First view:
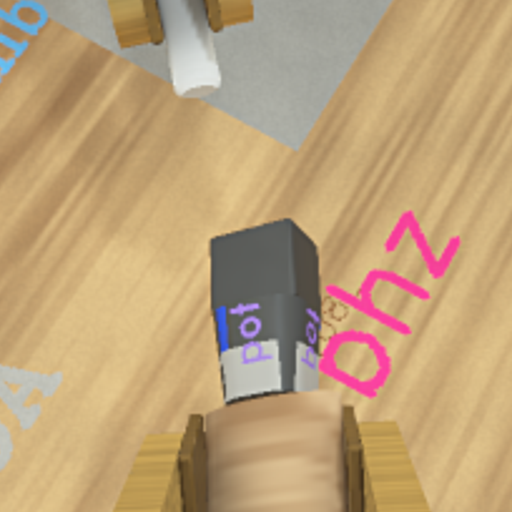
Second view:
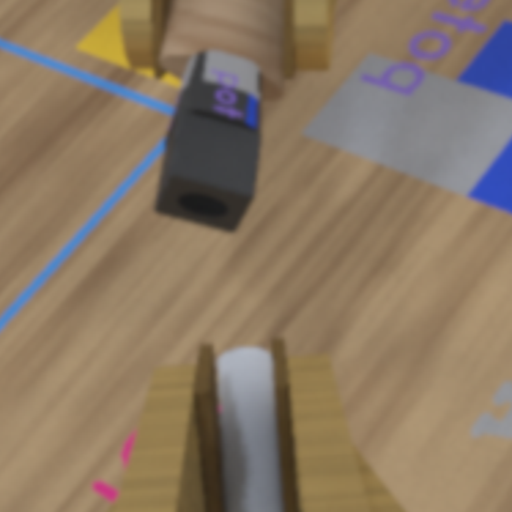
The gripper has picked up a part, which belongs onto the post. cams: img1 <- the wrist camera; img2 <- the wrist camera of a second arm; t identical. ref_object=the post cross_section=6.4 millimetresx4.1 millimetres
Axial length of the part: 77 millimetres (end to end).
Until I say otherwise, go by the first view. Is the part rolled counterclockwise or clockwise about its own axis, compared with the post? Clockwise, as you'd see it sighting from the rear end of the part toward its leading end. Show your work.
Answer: Across its leading end, its midline runs from (224, 251) to (305, 231)
Matched to the post, that would run from (219, 244) to (308, 238)
So it's rolled about 21° counterclockwise
=> Counterclockwise
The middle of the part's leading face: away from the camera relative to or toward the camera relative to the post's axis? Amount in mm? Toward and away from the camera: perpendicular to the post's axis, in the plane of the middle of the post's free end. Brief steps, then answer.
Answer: The first view: leading end at (264, 241), post at (199, 91)
The second view: leading end at (203, 205), post at (244, 353)
Let g be the gap along the axis, d the offset away from the first view's camera, and s the offset to the right in the first view
s ≈ 4.2 mm
In the first view it looks 20.0 mm out along the axis: 0.82 g + 0.58 d - 0.01 s = 20.0
In the second view it looks 19.5 mm out along the axis: 0.85 g - 0.53 d - 0.01 s = 19.5
Solving: g = 23.7 mm, d = 1.1 mm
=> Away, 1.1 mm
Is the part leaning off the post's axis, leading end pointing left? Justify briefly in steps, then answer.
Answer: Leading end at (264, 241)
30 mm back along its center line: (273, 465)
If it were straight, that would be at (312, 461)
The difference has a component of 38.7 px left
At about 8.39 px/mm, that's 38.7 / 8.39 = 4.6 mm
Its rear end leans asin(4.6 / 30) = 9° that way, so its leading end points right
=> No
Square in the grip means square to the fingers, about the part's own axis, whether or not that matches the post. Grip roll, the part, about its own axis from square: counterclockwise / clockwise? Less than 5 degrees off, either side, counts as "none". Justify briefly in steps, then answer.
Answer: Across its leading end, its midline runs from (224, 251) to (305, 231)
Square in the fingers, that would run from (219, 244) to (308, 239)
So it's rolled about 22° counterclockwise
=> Counterclockwise
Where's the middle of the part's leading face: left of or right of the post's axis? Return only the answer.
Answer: Right
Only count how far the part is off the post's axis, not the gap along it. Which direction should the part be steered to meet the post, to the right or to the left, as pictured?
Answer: It should be steered to the left.
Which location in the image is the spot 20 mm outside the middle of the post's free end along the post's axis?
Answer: (225, 219)
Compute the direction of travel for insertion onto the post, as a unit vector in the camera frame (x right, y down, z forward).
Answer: [-0.18, -0.91, 0.36]
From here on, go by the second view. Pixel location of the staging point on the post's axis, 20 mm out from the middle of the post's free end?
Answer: (236, 220)
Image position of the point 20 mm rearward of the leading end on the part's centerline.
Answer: (220, 91)
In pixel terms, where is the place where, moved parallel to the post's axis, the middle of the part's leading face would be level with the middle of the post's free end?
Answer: (209, 360)
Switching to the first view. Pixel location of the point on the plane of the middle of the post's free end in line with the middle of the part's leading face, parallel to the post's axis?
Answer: (230, 90)
